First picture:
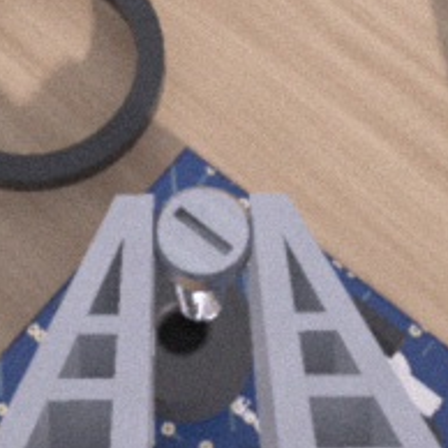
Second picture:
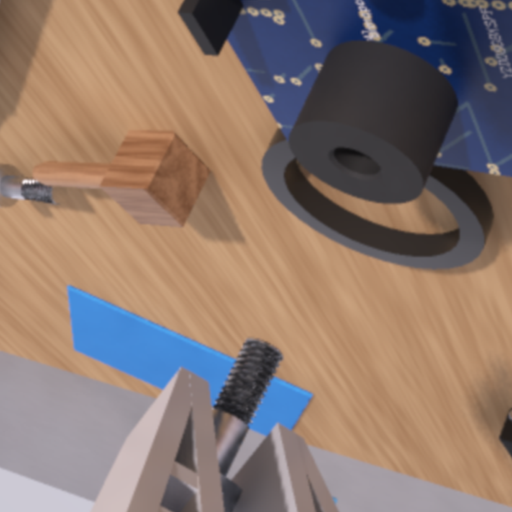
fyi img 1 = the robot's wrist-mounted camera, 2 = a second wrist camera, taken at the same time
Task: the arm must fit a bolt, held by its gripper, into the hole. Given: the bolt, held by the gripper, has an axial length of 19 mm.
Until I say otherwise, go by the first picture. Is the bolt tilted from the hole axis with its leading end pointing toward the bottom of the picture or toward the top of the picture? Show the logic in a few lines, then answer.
Leading end at (200, 298)
10 mm back along its center line: (201, 265)
If it were straight, that would be at (200, 270)
The difference has a component of 4.3 px toward the top of the picture
At about 9.69 px/mm, that's 4.3 / 9.69 = 0.4 mm
Its back end leans asin(0.4 / 10) = 2° that way, so its leading end points toward the bottom of the picture
Final answer: down
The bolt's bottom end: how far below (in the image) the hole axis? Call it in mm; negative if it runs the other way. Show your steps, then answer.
Leading end at (200, 298), hole at (182, 329)
Gap along the axis ≈ 28.3 mm
Pushed straight in, it lands at (201, 363)
Its miss has a component of 34.8 px toward the bottom of the picture
Scale that way ≈ 7.96 px/mm
Offset = 34.8 / 7.96 = 4.4 mm
Final answer: 4.4
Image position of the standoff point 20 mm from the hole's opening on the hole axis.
(179, 281)
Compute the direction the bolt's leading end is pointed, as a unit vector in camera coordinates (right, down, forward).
[-0.02, 0.45, 0.89]
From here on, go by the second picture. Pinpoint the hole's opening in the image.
(355, 164)
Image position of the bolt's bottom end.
(265, 347)
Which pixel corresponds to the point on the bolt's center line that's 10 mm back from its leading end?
(227, 424)
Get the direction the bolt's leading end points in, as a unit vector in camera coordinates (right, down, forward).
[0.43, -0.86, 0.28]
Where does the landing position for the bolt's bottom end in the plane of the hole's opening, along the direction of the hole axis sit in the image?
(356, 144)
